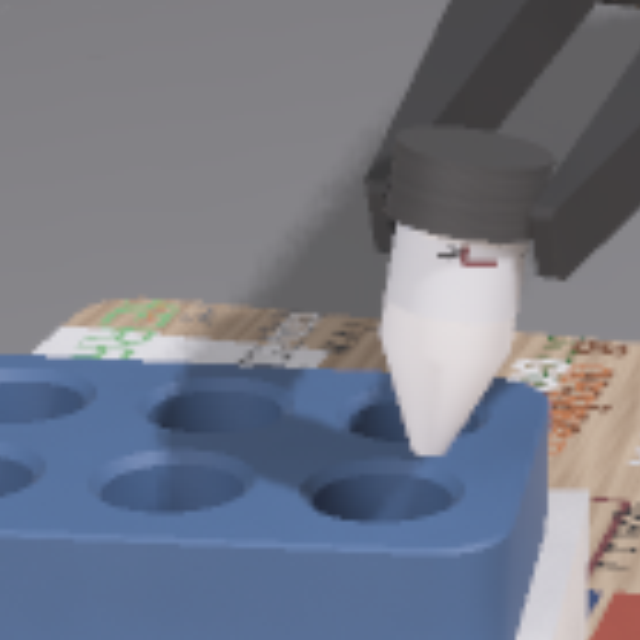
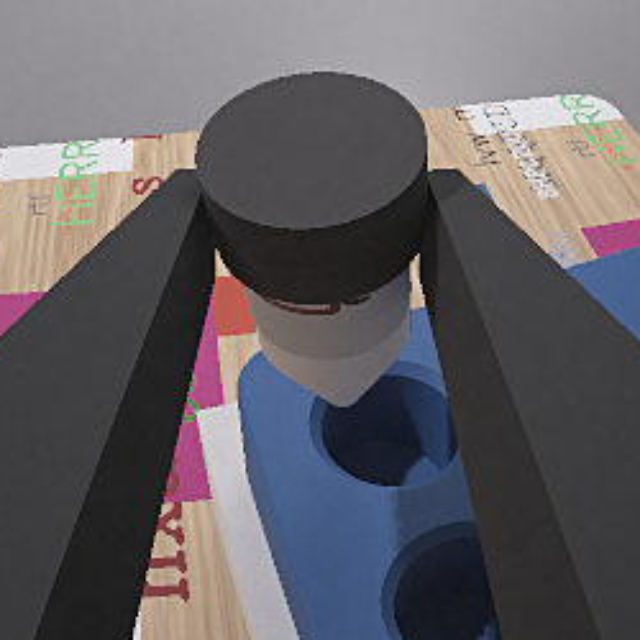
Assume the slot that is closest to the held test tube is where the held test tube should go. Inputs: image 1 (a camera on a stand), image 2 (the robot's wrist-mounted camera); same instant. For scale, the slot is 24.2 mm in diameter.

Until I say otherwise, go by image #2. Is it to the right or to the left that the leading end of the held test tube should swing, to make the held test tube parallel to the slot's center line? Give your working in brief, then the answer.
Leading end at (343, 392)
50 mm back along its center line: (314, 172)
If it were straight, that would be at (351, 141)
The difference has a component of 33.1 px to the left
At about 8.29 px/mm, that's 33.1 / 8.29 = 4.0 mm
Its back end leans asin(4.0 / 50) = 5° that way, so its leading end points to the right
So: Left
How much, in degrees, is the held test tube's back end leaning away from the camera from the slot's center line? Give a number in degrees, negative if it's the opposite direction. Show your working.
Leading end at (343, 392)
50 mm back along its center line: (314, 172)
If it were straight, that would be at (351, 141)
The difference has a component of 29.7 px nearer to the camera
At about 4.9 px/mm, that's 29.7 / 4.9 = 6.1 mm
Its back end leans asin(6.1 / 50) = 7° that way, so its leading end points further from the camera
So: -7
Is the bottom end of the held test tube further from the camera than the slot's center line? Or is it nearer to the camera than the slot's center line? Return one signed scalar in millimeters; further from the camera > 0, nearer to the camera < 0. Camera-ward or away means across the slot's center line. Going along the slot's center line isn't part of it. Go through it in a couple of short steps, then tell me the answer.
Image #2: leading end at (343, 392), slot at (391, 421)
Image #1: leading end at (428, 451), slot at (382, 489)
Let g be the gap along the axis, d the offset away from image #2's camera, and s the offset to the right in image #2
s ≈ -8.4 mm
In image #2 it looks 4.0 mm out along the axis: 0.58 g + 0.81 d + 0.04 s = 4.0
In image #1 it looks 6.5 mm out along the axis: 0.92 g - 0.33 d + 0.21 s = 6.5
Solving: g = 8.7 mm, d = -0.9 mm
So: -0.9
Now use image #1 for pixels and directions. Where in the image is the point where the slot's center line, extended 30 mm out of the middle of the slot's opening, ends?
(384, 328)
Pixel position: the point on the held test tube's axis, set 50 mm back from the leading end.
(471, 173)
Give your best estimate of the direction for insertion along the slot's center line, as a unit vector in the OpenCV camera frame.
[-0.07, 0.96, 0.28]
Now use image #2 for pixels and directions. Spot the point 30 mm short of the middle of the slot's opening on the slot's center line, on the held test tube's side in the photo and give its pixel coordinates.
(404, 302)
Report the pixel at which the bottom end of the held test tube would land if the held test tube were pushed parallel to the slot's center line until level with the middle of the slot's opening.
(342, 422)
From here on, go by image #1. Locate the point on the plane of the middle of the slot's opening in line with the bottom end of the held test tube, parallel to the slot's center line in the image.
(427, 497)
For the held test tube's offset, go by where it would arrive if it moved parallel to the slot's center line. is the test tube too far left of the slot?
no
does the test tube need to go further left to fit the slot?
yes
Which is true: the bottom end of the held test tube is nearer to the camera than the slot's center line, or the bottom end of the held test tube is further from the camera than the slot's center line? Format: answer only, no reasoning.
Nearer
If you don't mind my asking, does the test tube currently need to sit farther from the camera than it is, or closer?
farther
